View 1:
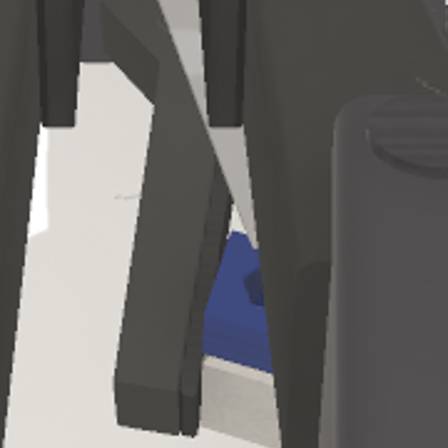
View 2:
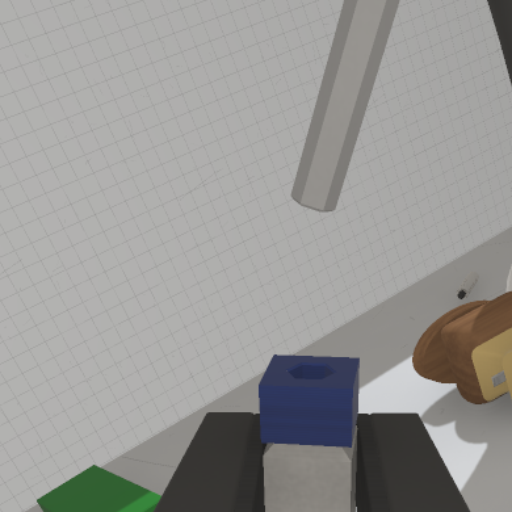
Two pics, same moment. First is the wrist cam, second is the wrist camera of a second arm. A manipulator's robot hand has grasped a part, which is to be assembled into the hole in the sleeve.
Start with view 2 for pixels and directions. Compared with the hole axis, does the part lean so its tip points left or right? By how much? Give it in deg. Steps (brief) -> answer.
Tip at (312, 205)
10 mm back along its center line: (339, 110)
If it were straight, that would be at (311, 105)
The difference has a component of 28.2 px right
At about 9.48 px/mm, that's 28.2 / 9.48 = 3.0 mm
Its tail end leans asin(3.0 / 10) = 17° that way, so its tip points left
Answer: left, 17 degrees

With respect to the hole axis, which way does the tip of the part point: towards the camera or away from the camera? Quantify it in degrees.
away, 3 degrees

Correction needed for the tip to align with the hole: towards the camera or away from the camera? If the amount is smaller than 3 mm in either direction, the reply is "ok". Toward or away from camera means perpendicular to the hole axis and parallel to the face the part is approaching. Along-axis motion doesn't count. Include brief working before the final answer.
View 2: tip at (312, 205), hole at (311, 370)
View 1: tip at (273, 229), hole at (271, 285)
Let g be the gap along the axis, d the offset away from view 2's camera, and s the offset to the right in view 2
s ≈ 0.3 mm
In view 2 it looks 18.4 mm out along the axis: 0.93 g + 0.36 d = 18.4
In view 1 it looks 4.6 mm out along the axis: 0.54 g - 0.84 d + 0.01 s = 4.6
Solving: g = 17.5 mm, d = 5.8 mm
Answer: towards

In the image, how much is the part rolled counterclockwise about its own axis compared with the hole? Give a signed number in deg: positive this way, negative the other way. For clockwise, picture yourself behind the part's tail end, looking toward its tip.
5
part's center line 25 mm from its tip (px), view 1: (196, 14)
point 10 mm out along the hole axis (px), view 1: (278, 225)
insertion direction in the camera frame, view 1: [0.01, 0.74, 0.67]
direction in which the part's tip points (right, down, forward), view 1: [0.29, 0.78, 0.56]
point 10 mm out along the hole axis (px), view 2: (310, 285)
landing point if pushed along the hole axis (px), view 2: (313, 353)
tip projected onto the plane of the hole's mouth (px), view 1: (261, 337)

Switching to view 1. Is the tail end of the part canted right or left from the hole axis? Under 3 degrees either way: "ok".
left
